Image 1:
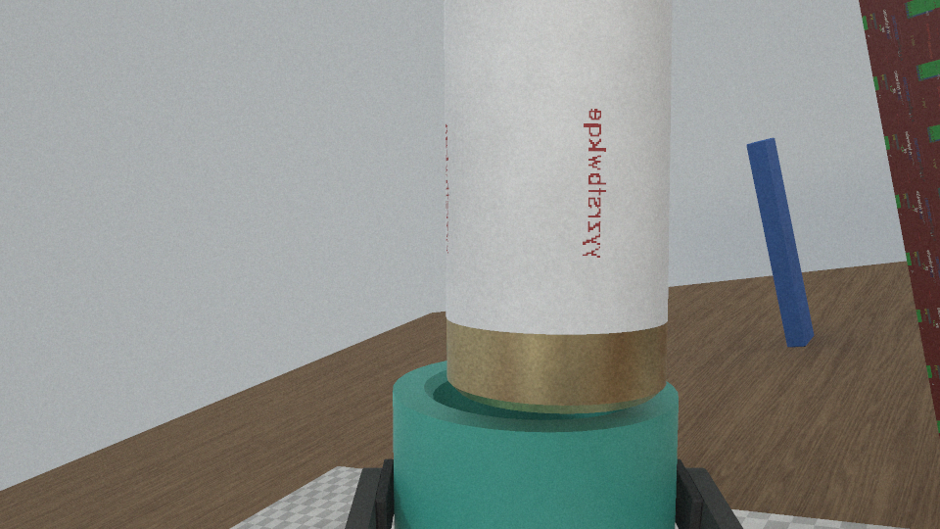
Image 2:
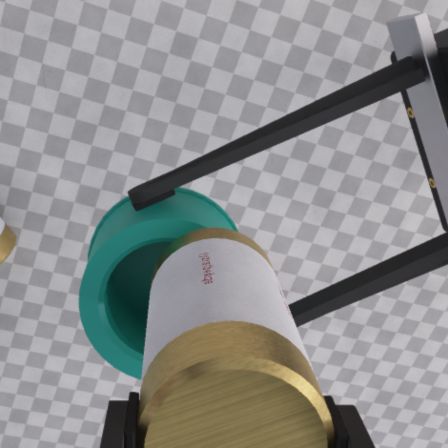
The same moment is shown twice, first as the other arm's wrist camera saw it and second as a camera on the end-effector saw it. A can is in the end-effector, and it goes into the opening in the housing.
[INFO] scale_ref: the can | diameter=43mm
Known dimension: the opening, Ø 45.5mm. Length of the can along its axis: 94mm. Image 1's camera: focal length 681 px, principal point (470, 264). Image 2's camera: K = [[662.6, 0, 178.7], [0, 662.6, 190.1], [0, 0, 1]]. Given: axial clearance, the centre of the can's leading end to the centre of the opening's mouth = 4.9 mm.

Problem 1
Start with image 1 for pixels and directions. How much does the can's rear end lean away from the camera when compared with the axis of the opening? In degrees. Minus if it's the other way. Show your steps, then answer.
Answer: If it were straight, the can would be seen about 75° from end-on
It's seen about 76° from end-on
Its rear end leans 76 - 75 = 1° away from the camera, so its leading end points toward the camera
Answer: 1
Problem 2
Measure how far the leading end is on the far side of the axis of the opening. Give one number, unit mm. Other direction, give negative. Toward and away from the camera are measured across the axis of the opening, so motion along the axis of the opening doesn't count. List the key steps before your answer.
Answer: Image 1: leading end at (554, 385), opening at (532, 385)
Image 2: leading end at (213, 284), opening at (167, 303)
Let g be the gap along the axis, d the offset away from image 1's camera, and s the offset to the right in image 1
s ≈ 4.6 mm
In image 1 it looks 0.0 mm out along the axis: 0.96 g + 0.26 d = 0.0
In image 2 it looks 16.1 mm across the axis (right is positive): -0.97 d - 0.25 s = 16.1
Solving: g = 4.8 mm, d = -17.8 mm
Answer: -17.8
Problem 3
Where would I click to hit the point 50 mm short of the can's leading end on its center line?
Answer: (555, 132)
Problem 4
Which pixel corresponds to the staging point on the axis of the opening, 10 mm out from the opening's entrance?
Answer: (533, 342)
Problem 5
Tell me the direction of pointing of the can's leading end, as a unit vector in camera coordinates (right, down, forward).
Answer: [0.00, 1.00, 0.07]
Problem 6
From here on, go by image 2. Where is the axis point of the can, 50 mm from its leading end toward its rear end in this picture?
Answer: (222, 353)
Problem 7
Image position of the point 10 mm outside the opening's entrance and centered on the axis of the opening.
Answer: (167, 315)
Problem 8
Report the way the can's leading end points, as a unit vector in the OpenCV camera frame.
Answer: [0.00, -0.24, 0.97]
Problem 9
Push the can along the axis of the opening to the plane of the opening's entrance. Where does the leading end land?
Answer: (212, 279)
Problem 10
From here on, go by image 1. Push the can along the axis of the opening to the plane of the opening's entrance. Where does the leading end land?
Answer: (554, 409)
